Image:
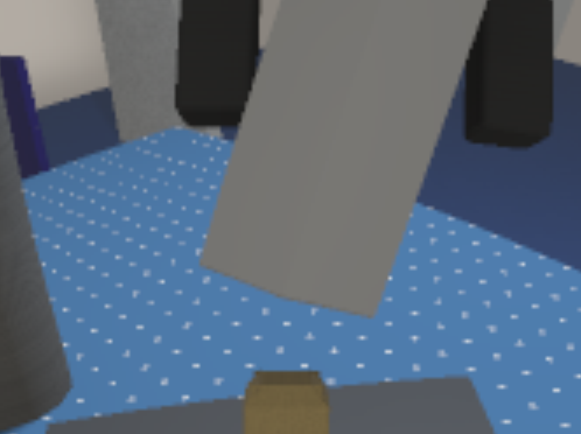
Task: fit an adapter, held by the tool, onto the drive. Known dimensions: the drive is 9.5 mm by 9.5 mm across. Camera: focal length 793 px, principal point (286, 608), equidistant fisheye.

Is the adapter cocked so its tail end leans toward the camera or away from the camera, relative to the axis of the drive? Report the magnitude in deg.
Away, 1.4°

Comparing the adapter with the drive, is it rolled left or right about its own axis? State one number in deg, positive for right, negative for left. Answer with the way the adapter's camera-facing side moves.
-4.8

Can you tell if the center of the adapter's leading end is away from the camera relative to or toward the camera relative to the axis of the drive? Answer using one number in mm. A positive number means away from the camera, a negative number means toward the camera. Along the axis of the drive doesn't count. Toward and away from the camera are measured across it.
1.5

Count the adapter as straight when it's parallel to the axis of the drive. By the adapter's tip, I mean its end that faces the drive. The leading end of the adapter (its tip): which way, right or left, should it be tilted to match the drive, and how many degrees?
Right, 16.9°

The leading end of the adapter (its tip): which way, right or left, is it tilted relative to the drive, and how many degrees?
Left, 16.9°

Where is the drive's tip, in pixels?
(286, 378)

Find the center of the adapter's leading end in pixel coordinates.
(289, 284)

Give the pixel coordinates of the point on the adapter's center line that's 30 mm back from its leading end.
(374, 32)

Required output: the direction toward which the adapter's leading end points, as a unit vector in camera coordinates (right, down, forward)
[-0.29, 0.81, 0.51]

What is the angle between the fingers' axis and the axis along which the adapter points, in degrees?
17.3°

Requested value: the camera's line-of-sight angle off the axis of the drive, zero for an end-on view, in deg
73.1°

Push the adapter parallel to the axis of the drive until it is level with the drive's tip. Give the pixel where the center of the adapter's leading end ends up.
(289, 374)

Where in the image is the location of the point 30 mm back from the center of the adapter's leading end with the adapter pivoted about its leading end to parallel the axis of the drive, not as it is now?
(290, 18)

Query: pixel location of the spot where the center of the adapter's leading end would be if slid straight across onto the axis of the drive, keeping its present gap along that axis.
(286, 287)
